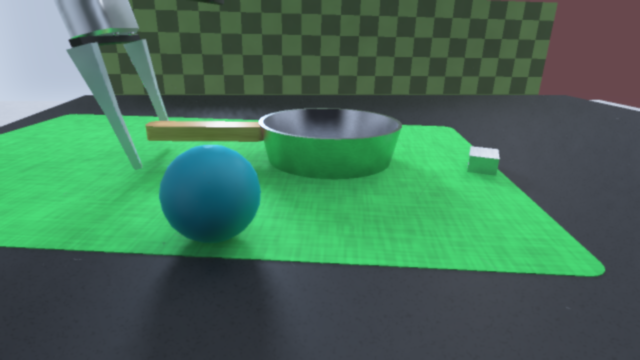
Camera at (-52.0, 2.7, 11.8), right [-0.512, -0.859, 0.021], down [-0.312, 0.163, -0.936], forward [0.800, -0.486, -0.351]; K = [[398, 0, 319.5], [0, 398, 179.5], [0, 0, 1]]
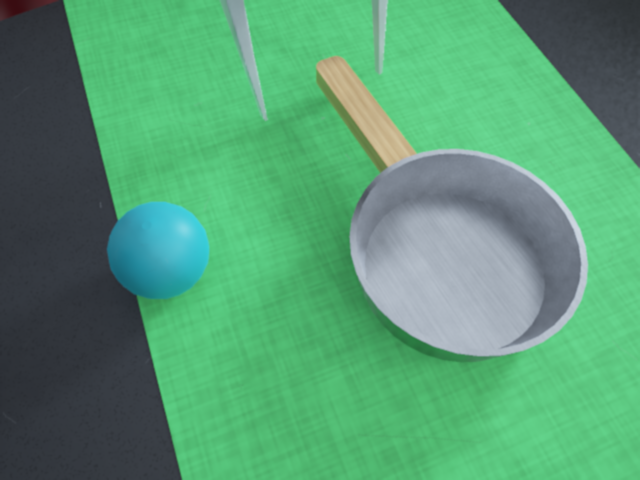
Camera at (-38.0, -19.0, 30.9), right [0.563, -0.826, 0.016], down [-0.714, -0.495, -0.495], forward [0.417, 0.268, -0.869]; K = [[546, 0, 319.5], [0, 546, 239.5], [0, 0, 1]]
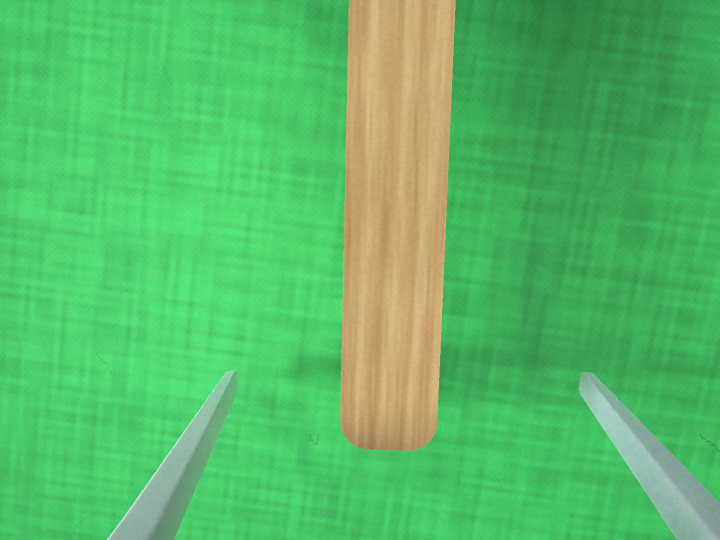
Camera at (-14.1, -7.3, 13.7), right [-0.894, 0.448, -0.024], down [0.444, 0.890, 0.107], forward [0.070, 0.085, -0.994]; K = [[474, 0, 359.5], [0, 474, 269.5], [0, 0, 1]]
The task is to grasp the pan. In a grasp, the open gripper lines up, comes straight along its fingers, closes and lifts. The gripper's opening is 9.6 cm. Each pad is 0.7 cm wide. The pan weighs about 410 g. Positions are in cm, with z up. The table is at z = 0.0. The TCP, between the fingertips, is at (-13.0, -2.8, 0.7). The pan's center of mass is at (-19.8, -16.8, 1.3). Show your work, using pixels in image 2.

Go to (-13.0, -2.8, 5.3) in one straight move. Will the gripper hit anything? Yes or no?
Path of the gripper's tip: (323, 94) to (324, 45)
Height above the table: 0.7 cm to 5.3 cm
Nothing is in the way.
Answer: No
